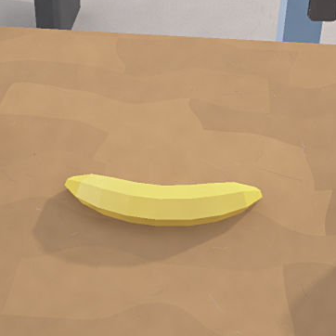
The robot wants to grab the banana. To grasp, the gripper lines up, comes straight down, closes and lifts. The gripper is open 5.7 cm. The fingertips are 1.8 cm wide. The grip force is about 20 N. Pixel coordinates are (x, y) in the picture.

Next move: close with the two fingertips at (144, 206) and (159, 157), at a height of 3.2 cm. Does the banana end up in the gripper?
No
